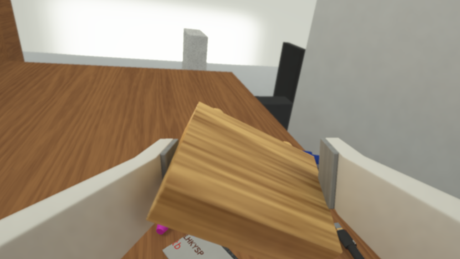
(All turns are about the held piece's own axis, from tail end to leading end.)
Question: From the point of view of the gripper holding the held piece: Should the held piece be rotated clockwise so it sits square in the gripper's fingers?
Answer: No

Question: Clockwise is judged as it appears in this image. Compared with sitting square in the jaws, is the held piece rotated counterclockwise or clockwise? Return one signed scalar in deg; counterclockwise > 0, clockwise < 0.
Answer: -29
